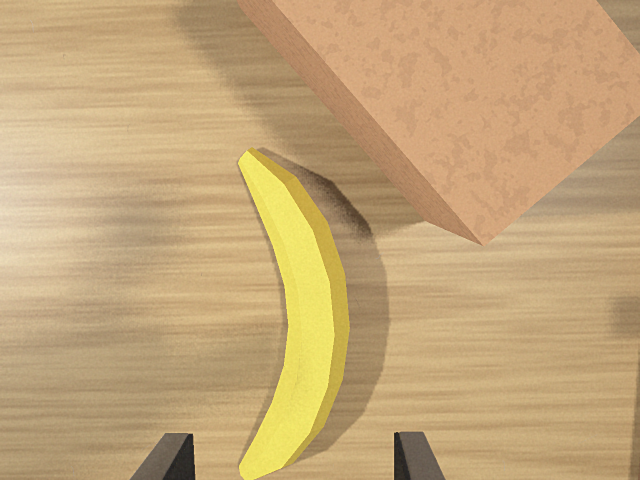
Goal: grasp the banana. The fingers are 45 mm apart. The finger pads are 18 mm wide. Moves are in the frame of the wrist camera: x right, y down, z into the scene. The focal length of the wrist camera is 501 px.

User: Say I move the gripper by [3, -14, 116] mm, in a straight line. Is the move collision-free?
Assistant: Yes

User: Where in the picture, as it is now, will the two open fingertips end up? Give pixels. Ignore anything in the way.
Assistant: [265, 324] and [363, 323]
